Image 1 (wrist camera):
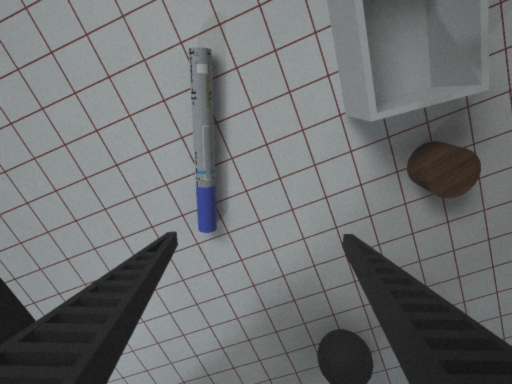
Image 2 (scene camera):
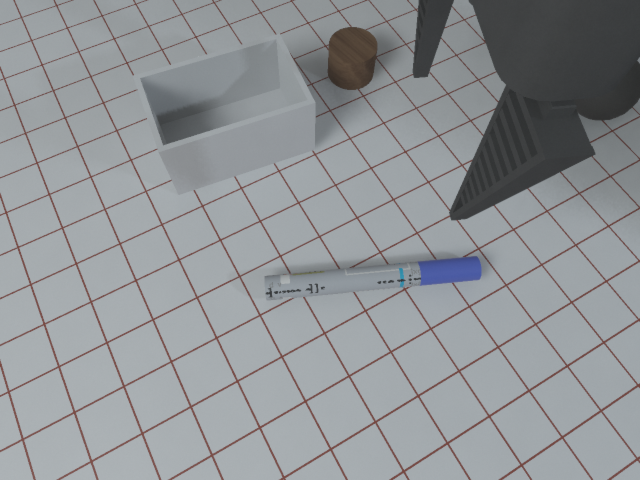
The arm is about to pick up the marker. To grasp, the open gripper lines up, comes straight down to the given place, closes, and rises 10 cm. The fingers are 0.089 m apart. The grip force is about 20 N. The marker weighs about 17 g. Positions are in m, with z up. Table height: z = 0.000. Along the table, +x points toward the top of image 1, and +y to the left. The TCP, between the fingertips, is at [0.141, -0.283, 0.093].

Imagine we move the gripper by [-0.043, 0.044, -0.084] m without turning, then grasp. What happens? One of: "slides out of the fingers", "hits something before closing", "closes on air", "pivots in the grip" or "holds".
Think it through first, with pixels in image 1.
Open fingertips: [159, 235] and [260, 236]
Their height above the table: 0.008 m
Way in: clear.
Between the pads: nothing. They close 0.003 m to the side of it.
Answer: closes on air
